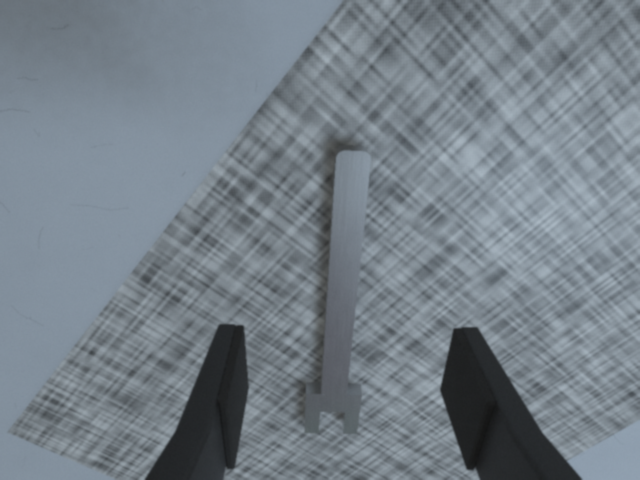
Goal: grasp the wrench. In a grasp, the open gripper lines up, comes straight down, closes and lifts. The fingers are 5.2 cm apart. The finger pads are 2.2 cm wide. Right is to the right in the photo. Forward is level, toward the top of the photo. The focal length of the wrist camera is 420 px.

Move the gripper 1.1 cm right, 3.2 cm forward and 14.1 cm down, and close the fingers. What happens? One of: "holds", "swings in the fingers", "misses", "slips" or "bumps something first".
misses
